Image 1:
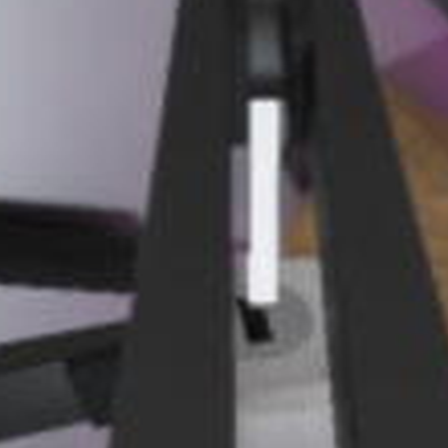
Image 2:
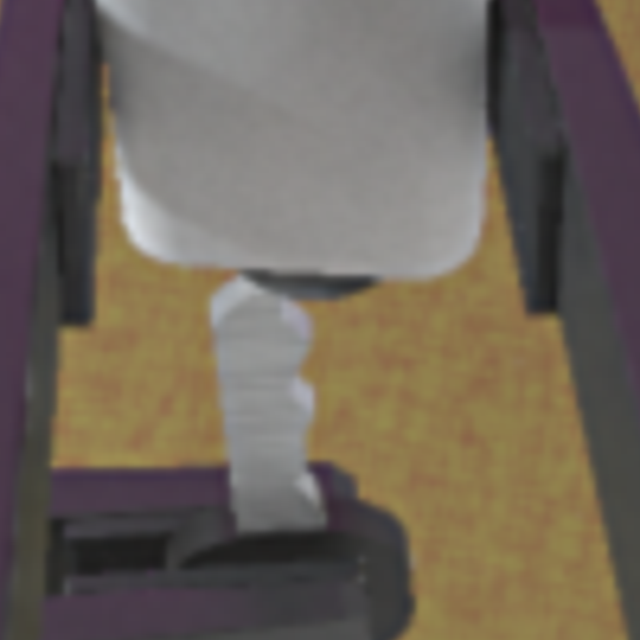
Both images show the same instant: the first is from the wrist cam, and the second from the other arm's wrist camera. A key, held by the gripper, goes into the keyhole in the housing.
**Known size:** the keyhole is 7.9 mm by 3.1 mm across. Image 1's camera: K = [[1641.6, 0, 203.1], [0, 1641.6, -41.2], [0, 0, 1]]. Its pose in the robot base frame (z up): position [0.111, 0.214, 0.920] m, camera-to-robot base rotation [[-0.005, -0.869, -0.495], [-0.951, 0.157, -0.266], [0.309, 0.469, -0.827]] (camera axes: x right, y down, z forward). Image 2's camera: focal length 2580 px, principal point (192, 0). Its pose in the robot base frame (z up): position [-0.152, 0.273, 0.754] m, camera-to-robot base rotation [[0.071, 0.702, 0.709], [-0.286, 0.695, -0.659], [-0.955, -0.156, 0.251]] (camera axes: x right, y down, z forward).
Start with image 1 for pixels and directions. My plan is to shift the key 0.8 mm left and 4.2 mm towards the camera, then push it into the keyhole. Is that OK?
Not yet. That move goes the wrong way. Roll the key 9° counterclockwise, as seen from its back end. Shift the key 0.8 mm left and 4.2 mm away from the camera. Then push it straight in.

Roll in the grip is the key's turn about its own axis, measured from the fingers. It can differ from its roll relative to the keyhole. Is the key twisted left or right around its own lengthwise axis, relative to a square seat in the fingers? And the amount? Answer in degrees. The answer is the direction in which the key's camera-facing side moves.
0°
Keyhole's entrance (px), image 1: (254, 319)
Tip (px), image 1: (261, 300)
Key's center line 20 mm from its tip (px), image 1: (262, 149)
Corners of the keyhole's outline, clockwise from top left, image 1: (234, 297), (260, 294), (274, 342), (247, 345)
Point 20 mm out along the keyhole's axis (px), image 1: (256, 176)
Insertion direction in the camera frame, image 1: [0.01, 0.87, 0.49]
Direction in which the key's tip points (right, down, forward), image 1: [0.01, 0.87, 0.49]
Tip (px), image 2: (260, 281)
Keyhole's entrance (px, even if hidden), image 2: (317, 224)
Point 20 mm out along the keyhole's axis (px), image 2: (327, 397)
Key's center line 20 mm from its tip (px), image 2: (276, 447)
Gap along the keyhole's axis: 6.6 mm
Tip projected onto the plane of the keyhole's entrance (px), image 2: (254, 221)
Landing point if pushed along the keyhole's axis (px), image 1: (260, 345)

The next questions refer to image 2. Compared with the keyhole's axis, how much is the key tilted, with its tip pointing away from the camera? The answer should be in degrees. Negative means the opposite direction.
0

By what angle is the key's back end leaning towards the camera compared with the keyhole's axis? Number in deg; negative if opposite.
0
